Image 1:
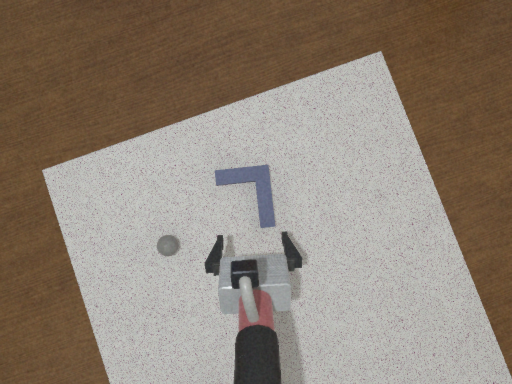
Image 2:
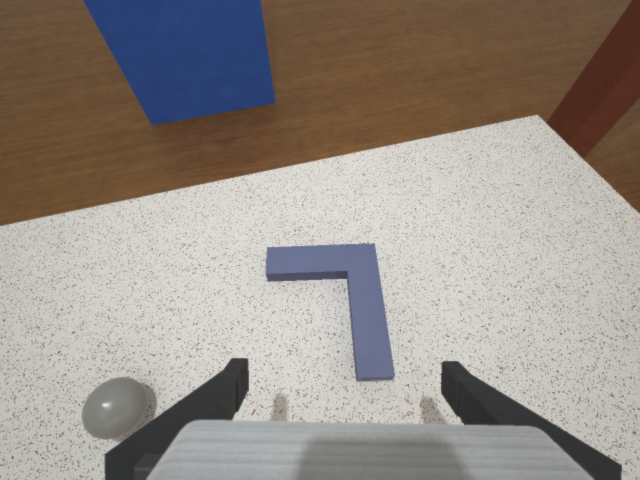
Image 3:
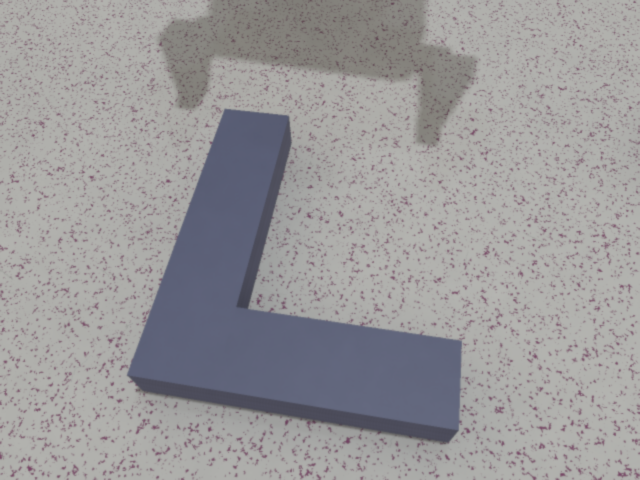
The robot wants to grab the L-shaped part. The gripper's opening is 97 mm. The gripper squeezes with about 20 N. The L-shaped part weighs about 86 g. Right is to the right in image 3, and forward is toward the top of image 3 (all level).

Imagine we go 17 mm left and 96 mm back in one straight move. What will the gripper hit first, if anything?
Nothing
